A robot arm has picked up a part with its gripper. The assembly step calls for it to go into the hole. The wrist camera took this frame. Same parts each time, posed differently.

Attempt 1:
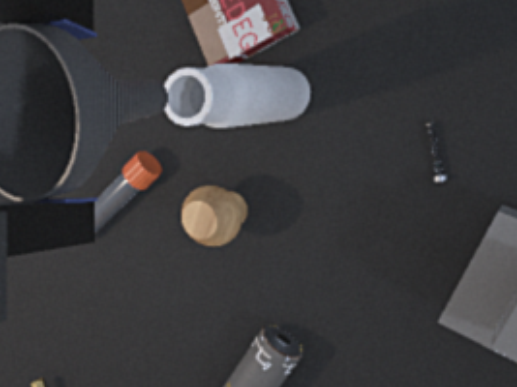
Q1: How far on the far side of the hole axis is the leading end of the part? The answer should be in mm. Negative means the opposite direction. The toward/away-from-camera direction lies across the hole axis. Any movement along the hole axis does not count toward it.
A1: -3.6
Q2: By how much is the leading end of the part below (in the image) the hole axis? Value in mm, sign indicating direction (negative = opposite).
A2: -0.1

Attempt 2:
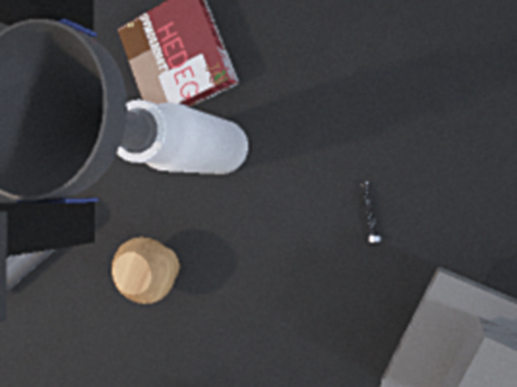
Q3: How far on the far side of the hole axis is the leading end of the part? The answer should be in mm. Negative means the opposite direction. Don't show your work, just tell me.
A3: 0.0
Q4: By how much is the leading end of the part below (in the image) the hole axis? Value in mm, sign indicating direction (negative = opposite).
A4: 0.0
